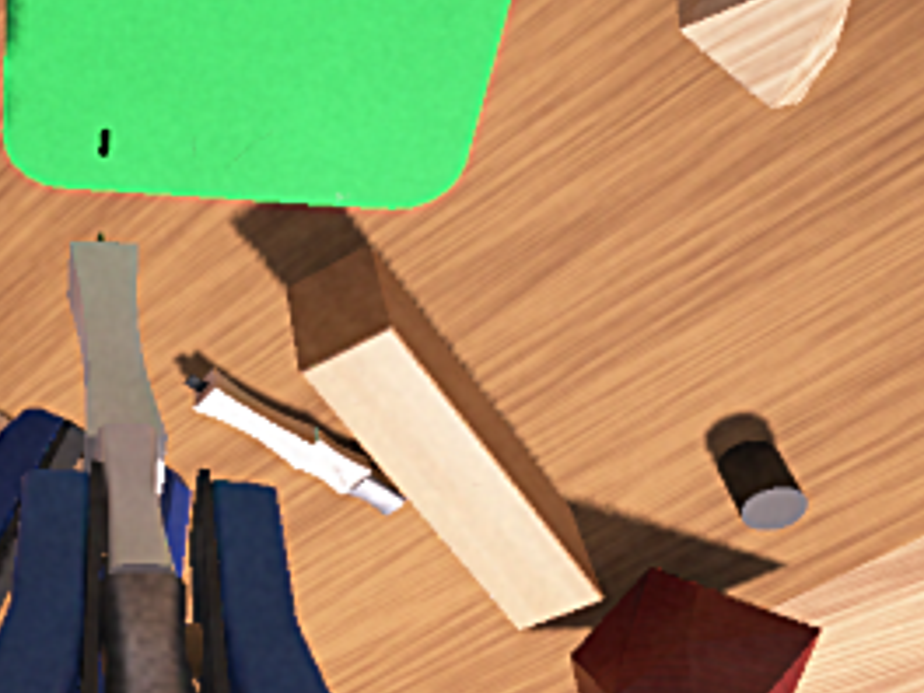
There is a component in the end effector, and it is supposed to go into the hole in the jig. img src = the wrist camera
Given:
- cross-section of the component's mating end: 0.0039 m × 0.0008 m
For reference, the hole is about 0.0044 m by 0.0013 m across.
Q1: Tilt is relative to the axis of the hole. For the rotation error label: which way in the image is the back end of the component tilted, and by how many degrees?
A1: Right, 5°
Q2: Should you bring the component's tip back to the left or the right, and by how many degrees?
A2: The right, 5°
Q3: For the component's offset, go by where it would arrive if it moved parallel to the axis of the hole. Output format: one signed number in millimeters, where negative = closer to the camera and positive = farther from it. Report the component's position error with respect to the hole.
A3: 3
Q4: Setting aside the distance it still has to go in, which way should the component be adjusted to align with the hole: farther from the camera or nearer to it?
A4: Nearer
